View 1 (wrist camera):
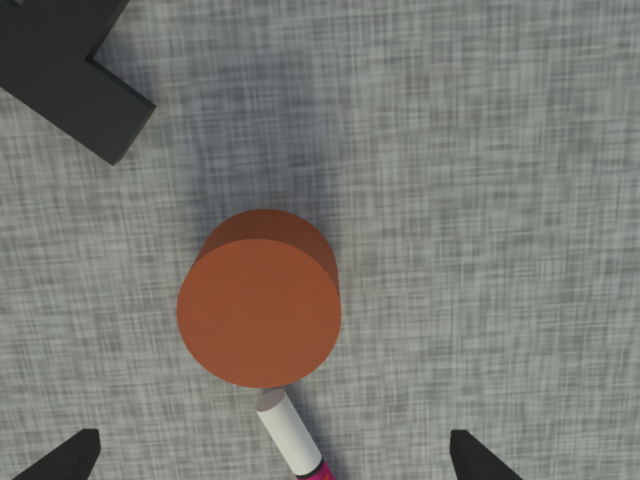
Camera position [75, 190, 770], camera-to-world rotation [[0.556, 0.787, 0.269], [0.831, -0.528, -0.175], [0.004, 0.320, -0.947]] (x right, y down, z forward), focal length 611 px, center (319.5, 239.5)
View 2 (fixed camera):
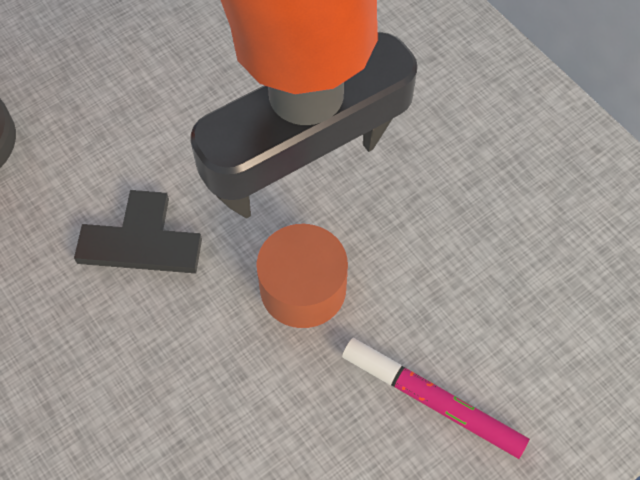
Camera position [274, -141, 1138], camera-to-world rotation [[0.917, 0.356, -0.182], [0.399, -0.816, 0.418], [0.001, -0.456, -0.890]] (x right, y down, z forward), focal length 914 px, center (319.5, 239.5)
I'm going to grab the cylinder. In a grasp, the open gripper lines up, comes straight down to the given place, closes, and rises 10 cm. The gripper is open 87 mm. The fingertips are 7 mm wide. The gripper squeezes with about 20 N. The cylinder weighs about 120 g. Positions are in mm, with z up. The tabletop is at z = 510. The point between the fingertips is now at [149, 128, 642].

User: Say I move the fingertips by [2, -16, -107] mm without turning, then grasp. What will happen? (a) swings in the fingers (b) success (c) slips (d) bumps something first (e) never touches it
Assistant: b

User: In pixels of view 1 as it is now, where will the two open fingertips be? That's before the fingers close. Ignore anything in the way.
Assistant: [159, 298] and [367, 299]
